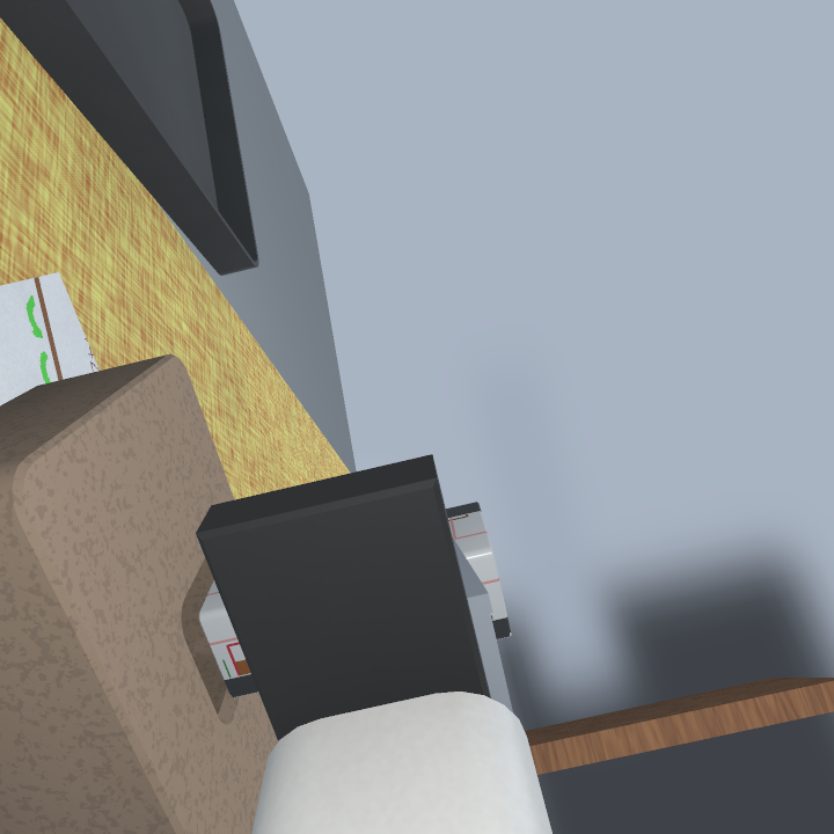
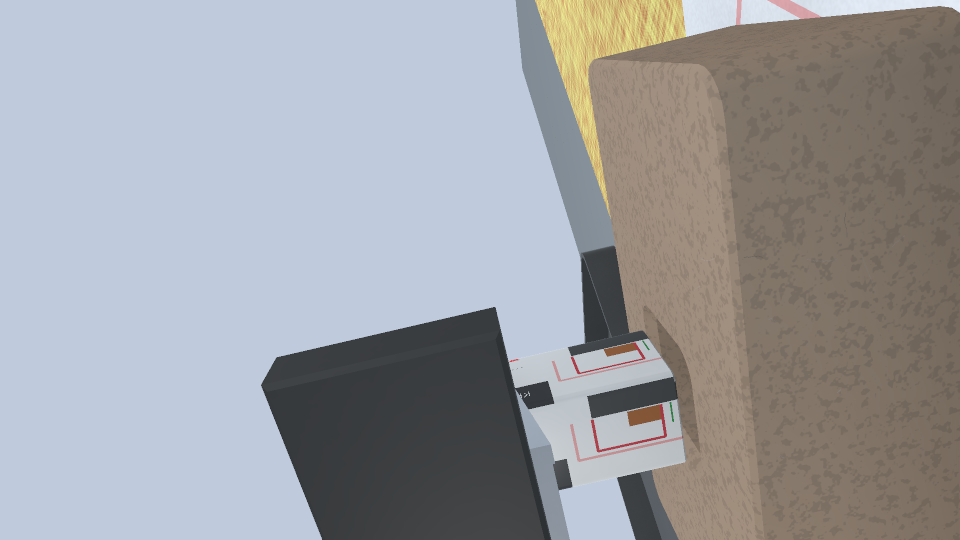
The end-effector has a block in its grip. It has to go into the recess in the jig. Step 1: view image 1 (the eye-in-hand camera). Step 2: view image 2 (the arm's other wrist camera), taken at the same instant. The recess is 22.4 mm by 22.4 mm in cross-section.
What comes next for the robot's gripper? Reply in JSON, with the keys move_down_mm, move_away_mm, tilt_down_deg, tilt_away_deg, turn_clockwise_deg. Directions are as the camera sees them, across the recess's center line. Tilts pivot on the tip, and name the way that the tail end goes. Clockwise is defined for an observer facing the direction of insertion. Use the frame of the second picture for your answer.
{"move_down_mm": -0.8, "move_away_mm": -0.2, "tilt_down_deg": 0, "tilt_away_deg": 0, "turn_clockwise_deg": 0}
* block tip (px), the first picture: [227, 625]
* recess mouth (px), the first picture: [221, 629]
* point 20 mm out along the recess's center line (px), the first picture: [323, 607]
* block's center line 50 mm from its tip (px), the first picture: [485, 567]
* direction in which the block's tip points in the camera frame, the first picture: [-0.97, 0.23, 0.03]
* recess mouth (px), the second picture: [670, 387]
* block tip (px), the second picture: [663, 393]
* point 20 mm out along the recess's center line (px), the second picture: [566, 410]
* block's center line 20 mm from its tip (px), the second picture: [559, 416]
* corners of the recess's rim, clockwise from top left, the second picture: [644, 310], [685, 363], [699, 473], [659, 405]
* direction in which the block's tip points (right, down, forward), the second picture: [0.97, -0.23, -0.03]
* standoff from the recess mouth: 2 mm
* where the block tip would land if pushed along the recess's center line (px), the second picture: [671, 391]
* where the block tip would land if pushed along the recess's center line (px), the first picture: [219, 627]
